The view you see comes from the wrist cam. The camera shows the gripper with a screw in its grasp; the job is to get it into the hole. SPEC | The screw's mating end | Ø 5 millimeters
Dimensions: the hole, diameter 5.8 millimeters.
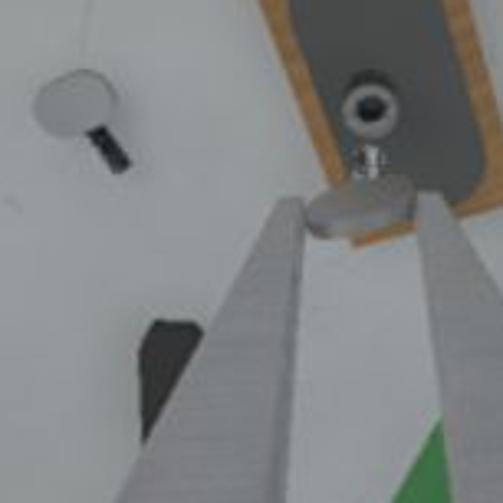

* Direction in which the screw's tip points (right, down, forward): [0.05, -0.46, 0.89]
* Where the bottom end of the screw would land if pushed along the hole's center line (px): (369, 95)
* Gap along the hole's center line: 30 mm
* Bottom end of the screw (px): (370, 158)

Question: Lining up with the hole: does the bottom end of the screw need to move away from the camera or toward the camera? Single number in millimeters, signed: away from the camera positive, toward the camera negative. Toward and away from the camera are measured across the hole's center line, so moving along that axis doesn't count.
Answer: 3

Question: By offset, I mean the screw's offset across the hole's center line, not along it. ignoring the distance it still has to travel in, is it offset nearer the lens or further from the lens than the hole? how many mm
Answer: nearer the lens, 3 mm

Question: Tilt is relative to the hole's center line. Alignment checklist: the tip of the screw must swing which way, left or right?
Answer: left

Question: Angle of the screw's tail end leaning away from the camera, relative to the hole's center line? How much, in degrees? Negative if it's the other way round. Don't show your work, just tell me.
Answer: 0
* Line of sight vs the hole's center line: 22°
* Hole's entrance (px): (370, 111)
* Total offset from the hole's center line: 3 mm
